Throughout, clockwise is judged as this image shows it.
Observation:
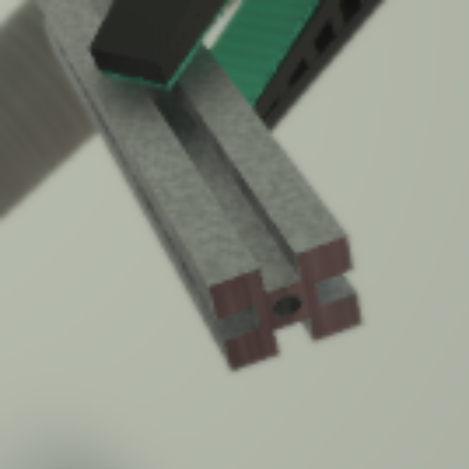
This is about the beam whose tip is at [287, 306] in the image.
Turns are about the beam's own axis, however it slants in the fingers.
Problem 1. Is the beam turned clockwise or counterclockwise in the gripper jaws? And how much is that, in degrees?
Clockwise, 6 deg

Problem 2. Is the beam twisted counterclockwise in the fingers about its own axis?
No

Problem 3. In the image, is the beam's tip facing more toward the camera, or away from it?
Toward
